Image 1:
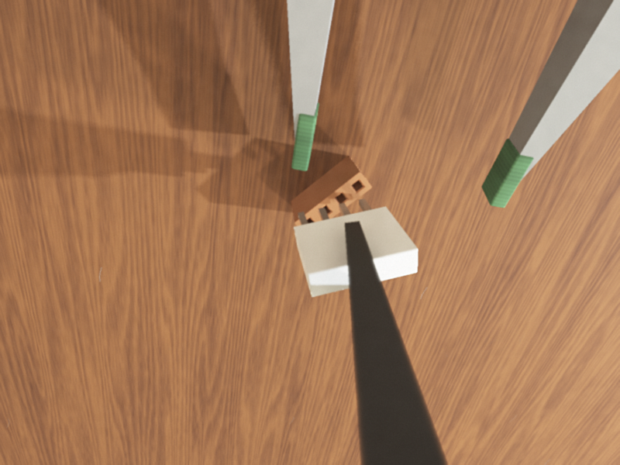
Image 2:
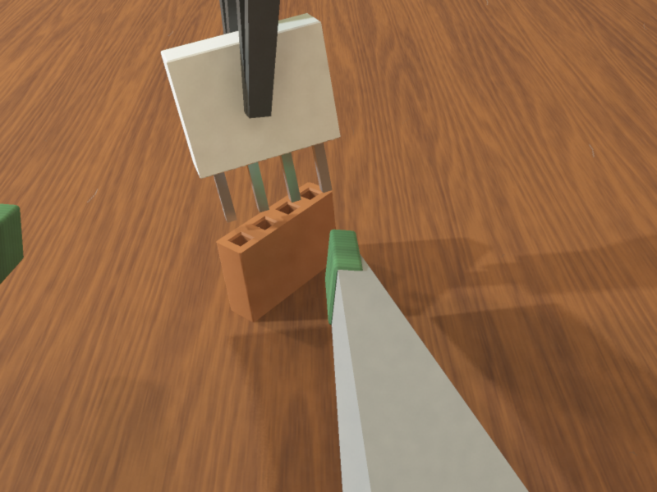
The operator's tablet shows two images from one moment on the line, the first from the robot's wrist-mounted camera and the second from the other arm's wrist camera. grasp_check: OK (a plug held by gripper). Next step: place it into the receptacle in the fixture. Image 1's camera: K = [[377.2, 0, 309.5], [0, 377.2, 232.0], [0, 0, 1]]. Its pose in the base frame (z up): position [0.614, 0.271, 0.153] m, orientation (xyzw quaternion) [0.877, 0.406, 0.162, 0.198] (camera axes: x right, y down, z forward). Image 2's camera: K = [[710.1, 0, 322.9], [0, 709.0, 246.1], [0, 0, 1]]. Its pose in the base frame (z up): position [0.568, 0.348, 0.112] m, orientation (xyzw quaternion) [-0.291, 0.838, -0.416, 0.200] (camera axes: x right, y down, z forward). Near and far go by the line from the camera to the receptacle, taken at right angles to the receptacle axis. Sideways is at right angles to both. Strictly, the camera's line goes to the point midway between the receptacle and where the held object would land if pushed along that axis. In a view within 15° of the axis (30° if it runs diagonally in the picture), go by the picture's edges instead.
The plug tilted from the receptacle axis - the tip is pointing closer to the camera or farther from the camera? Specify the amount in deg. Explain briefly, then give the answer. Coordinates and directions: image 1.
If it were straight, the plug would be seen about 27° from end-on
It's seen about 32° from end-on
Its back end leans 32 - 27 = 5° farther from the camera, so its tip points closer to the camera
So: 5° closer
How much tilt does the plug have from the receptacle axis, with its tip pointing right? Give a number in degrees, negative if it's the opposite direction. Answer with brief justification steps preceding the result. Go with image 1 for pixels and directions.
Tip at (331, 208)
10 mm back along its center line: (338, 221)
If it were straight, that would be at (336, 219)
The difference has a component of 1.1 px right
At about 2.78 px/mm, that's 1.1 / 2.78 = 0.4 mm
Its back end leans asin(0.4 / 10) = 2° that way, so its tip points left
So: -2
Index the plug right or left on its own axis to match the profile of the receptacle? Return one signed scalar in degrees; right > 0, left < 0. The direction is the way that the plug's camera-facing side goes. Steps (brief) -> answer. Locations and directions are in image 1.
Across its tip, its midline runs from (298, 215) to (364, 201)
Matched to the receptacle, that would run from (305, 228) to (359, 186)
So it's rolled about 30° right
So: -30
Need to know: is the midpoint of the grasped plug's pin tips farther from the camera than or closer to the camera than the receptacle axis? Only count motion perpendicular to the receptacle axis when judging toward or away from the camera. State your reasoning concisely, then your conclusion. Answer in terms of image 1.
Image 1: tip at (331, 208), receptacle at (332, 205)
Image 2: tip at (279, 204), receptacle at (276, 215)
Let g be the gap along the axis, d the offset away from image 1's camera, and s the offset to the right in image 1
s ≈ -0.9 mm
In image 1 it looks 0.8 mm out along the axis: 0.45 g + 0.89 d + 0.01 s = 0.8
In image 2 it looks 2.5 mm out along the axis: 0.85 g + 0.48 d - 0.22 s = 2.5
Solving: g = 3.1 mm, d = -0.6 mm
So: closer
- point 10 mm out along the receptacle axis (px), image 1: (337, 216)
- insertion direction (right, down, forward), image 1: [-0.12, -0.48, 0.87]
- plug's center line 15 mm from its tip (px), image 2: (266, 147)
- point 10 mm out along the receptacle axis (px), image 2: (271, 179)
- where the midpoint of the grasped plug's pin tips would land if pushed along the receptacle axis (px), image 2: (281, 215)
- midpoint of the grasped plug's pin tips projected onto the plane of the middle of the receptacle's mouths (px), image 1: (330, 204)
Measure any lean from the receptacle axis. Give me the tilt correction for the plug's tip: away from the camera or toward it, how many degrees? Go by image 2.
Away from the camera, 3°
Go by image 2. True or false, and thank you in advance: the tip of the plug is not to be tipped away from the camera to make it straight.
False
